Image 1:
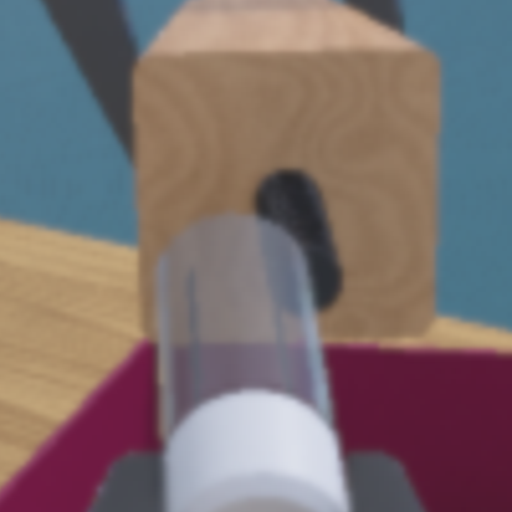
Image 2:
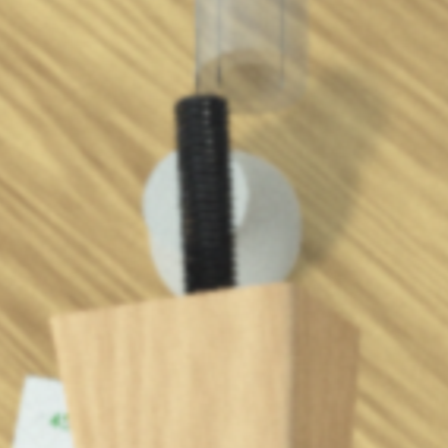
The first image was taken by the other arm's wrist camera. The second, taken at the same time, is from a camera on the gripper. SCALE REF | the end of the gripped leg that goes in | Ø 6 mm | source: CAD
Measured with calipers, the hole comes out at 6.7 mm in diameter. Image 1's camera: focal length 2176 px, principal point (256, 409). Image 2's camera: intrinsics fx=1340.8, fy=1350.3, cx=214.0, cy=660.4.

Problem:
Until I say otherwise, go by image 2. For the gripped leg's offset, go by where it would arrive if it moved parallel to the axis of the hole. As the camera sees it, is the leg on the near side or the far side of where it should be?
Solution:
the far side
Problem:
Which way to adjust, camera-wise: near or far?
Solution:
Near.
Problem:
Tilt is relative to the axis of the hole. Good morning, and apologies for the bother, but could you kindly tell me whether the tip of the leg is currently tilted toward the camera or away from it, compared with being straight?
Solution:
Toward
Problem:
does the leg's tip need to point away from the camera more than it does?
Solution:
yes
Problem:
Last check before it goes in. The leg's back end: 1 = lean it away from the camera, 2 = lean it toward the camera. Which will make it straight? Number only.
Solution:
2
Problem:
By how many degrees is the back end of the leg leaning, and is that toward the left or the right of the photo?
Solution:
3°, toward the right.
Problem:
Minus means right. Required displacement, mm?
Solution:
-5.1 mm
